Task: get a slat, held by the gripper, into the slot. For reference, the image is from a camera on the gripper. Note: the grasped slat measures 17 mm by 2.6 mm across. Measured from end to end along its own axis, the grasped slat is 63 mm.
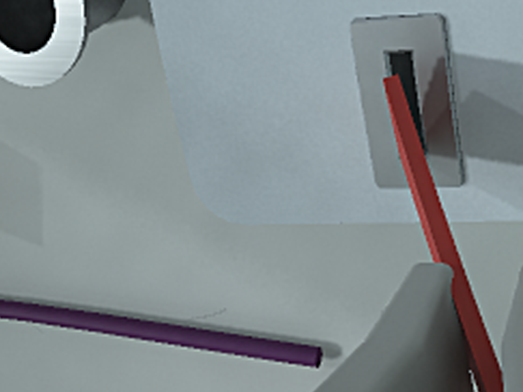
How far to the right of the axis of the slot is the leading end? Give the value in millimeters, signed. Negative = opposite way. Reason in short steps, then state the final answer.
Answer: Leading end at (398, 115), slot at (406, 106)
Gap along the axis ≈ 3.5 mm
Pushed straight in, it lands at (403, 106)
Its miss has a component of 2.5 px to the left
Scale that way ≈ 5.71 px/mm
Offset = 2.5 / 5.71 = 0.4 mm
=> -0.4
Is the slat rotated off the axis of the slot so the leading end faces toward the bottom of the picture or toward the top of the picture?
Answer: up
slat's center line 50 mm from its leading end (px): (482, 363)
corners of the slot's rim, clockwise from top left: (387, 54), (410, 53), (425, 156), (402, 157)
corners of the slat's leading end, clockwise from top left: (382, 77), (397, 73), (413, 149), (399, 153)
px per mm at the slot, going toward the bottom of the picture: 5.6
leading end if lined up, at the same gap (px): (400, 114)
